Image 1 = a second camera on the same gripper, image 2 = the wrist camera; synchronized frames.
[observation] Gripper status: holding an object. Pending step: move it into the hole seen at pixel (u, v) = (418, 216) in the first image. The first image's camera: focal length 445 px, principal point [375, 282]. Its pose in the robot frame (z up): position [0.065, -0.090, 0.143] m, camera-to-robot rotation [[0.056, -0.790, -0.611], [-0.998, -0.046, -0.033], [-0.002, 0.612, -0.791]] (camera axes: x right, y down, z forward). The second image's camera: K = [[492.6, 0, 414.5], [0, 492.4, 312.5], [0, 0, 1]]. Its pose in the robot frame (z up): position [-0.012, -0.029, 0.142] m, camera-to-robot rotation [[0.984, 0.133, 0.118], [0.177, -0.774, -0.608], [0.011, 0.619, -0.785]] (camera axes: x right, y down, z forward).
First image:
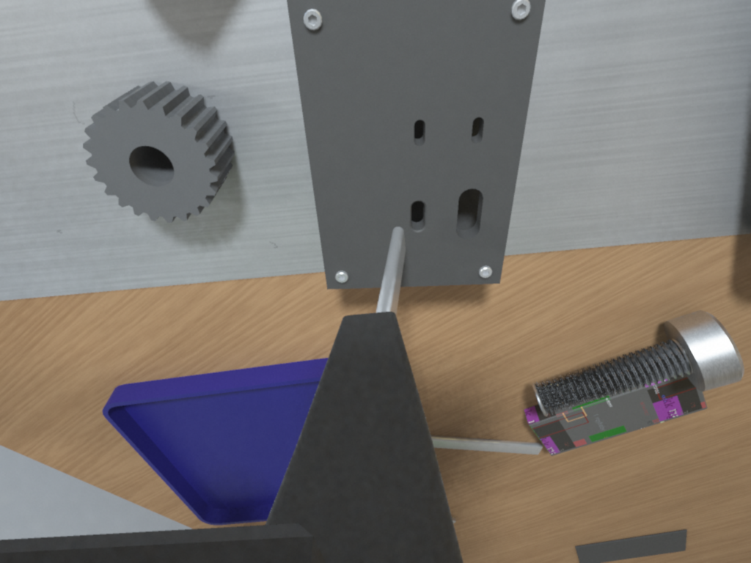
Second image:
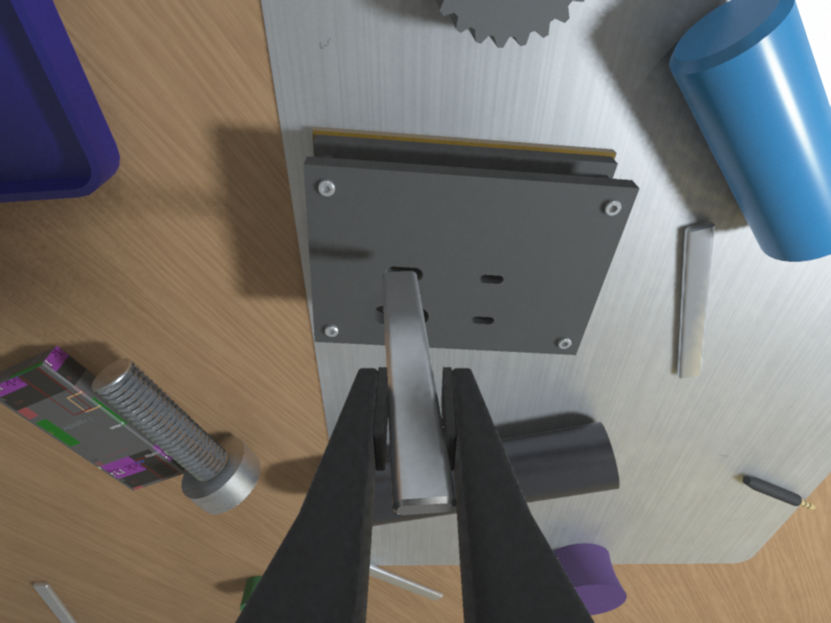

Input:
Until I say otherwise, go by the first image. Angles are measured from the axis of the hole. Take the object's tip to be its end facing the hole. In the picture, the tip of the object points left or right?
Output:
right
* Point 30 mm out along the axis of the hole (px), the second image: [403, 344]
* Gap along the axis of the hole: 10.1 mm
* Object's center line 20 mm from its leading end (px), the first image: [392, 279]
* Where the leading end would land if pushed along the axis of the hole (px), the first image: [398, 222]
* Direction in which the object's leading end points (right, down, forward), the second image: [-0.08, -0.52, 0.85]
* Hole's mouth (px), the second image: [404, 274]
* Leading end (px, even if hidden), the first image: [399, 239]
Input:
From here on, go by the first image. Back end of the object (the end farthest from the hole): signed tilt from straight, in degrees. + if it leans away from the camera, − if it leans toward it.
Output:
-4.0°
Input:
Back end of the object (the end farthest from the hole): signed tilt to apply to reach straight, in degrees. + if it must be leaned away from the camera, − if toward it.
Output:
4.0°
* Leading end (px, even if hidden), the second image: [399, 275]
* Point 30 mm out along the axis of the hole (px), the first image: [427, 276]
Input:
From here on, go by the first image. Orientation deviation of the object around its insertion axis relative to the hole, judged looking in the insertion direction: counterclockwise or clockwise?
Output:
counterclockwise
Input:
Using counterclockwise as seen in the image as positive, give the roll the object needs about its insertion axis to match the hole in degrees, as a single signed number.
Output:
-4.5
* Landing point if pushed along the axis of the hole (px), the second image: [399, 255]
